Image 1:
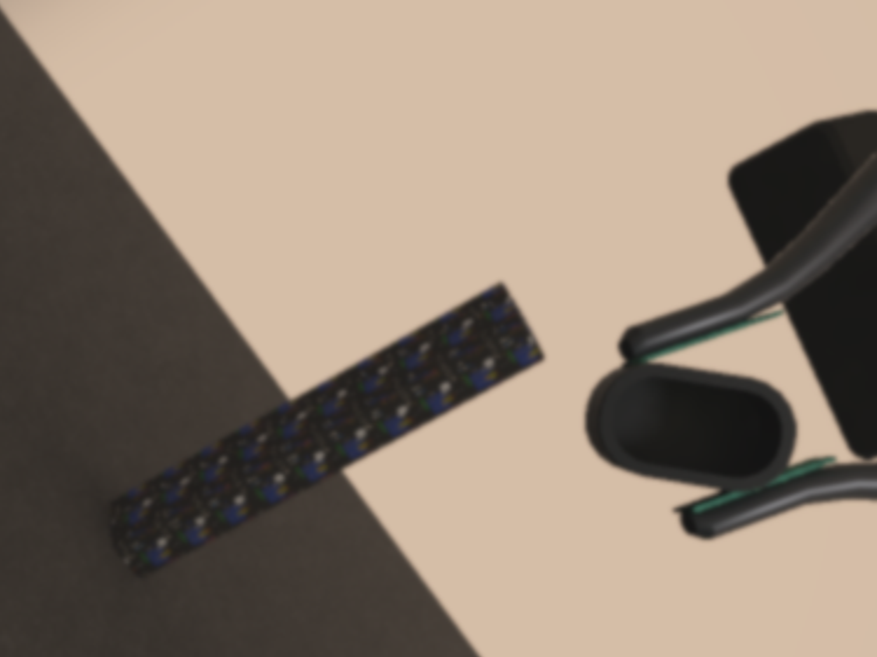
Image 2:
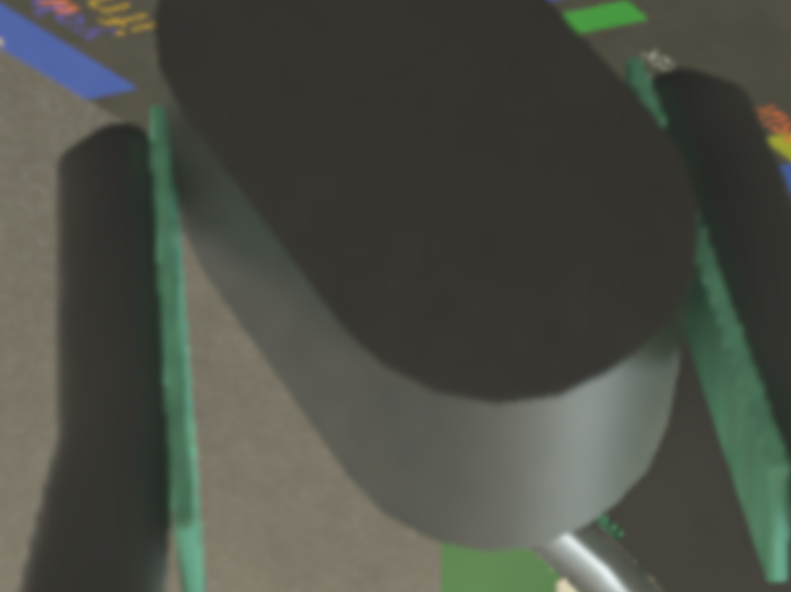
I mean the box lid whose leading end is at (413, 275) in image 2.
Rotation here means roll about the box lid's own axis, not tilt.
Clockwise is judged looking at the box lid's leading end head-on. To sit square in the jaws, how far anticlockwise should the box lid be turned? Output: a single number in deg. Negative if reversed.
28.6
